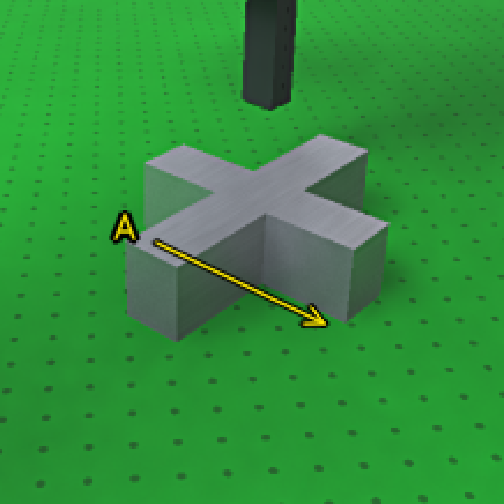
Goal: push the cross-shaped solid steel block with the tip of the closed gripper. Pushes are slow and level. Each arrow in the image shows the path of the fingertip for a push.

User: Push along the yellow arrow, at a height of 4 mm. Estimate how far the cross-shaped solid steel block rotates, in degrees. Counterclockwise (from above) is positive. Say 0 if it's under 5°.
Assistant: 50
